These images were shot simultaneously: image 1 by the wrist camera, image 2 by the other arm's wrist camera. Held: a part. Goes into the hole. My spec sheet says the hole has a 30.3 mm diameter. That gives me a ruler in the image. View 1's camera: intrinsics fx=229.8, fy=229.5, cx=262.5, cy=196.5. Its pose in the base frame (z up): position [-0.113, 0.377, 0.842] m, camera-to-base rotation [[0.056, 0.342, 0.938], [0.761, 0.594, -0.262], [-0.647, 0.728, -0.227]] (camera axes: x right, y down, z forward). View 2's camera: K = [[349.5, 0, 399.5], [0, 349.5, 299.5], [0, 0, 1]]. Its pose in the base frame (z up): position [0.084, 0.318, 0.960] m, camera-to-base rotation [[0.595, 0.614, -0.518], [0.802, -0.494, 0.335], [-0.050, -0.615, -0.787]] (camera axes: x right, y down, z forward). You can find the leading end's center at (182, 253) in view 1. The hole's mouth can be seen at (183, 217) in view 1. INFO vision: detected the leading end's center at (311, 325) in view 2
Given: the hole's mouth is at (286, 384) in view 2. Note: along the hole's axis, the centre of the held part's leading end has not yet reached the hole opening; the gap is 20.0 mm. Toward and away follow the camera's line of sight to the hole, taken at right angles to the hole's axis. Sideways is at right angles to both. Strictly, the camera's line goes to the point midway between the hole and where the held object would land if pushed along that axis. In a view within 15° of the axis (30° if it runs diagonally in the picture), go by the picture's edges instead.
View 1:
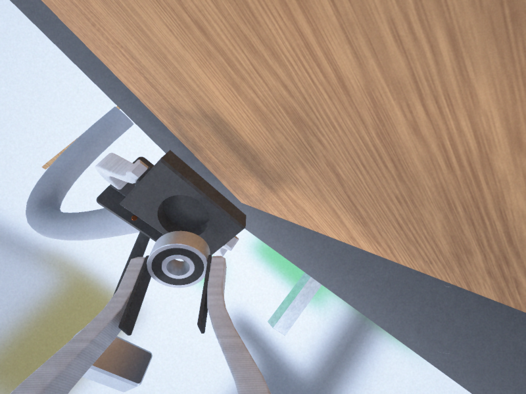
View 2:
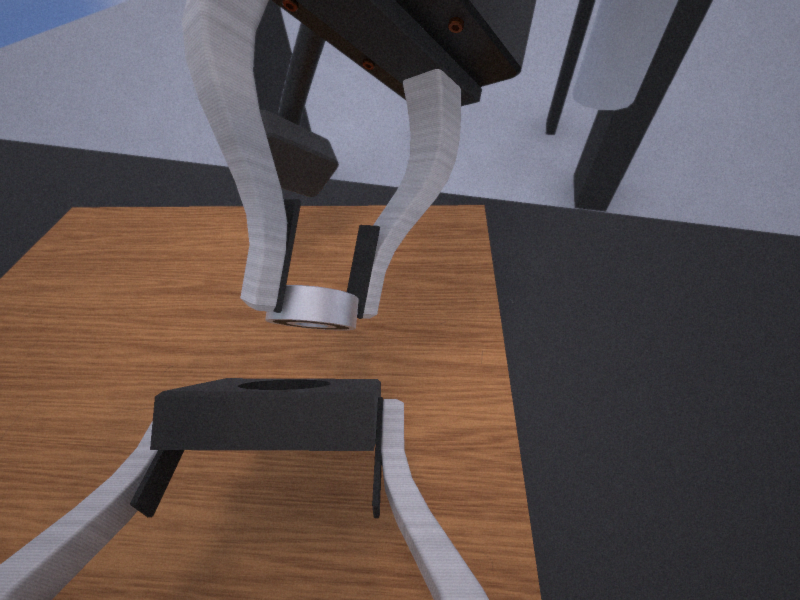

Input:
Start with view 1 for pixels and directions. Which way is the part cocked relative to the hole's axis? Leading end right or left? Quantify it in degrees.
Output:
5 degrees left
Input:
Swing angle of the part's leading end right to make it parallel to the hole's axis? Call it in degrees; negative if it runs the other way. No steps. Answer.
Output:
5
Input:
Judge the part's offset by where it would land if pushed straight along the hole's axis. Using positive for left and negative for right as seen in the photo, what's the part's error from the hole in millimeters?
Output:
-7 mm
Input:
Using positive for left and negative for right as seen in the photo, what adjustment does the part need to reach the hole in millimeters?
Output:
+7 mm
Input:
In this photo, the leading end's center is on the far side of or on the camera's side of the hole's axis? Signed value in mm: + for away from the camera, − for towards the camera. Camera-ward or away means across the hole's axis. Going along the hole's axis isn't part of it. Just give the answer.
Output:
8
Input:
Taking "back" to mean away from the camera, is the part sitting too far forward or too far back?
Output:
too far back
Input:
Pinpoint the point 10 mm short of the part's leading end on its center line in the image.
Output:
(178, 266)
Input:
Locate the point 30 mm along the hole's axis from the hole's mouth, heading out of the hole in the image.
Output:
(167, 251)
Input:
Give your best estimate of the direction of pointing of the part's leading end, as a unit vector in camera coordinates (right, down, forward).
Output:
[-0.13, -0.47, 0.88]
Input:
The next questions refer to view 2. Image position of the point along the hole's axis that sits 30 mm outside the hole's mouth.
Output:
(289, 297)
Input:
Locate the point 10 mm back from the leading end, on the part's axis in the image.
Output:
(315, 296)
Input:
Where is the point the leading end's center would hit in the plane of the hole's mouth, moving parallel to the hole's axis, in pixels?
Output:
(309, 386)
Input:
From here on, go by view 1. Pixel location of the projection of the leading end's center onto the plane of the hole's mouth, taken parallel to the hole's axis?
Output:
(190, 231)
